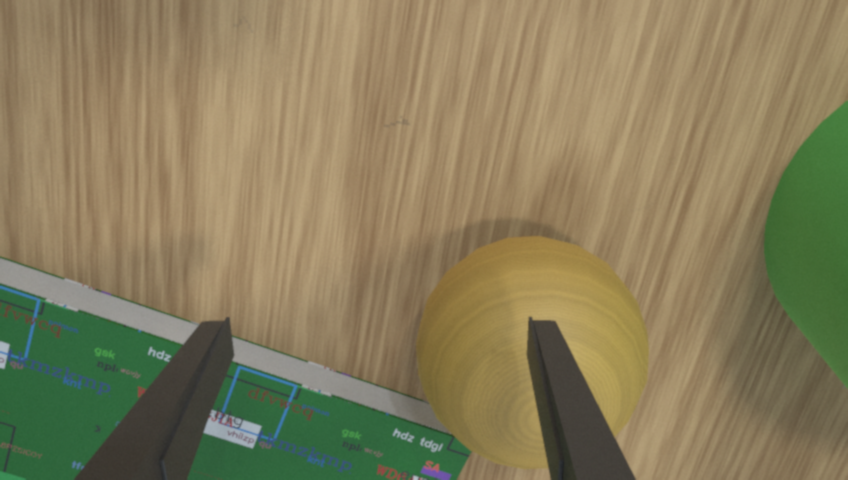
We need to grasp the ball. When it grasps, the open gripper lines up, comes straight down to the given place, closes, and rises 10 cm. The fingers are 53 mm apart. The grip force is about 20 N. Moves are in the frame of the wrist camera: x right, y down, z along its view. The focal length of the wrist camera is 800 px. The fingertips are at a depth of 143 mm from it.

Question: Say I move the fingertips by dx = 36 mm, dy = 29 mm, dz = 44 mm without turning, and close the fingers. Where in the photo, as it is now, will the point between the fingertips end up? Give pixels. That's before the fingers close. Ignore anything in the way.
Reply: (542, 437)

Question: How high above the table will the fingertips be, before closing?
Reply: 35 mm

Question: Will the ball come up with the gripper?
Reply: No
